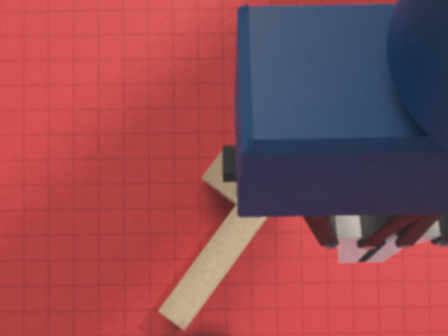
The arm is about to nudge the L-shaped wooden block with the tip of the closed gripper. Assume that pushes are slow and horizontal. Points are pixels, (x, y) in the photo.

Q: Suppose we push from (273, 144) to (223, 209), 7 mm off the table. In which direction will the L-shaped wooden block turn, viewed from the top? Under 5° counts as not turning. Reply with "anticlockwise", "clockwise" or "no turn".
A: anticlockwise
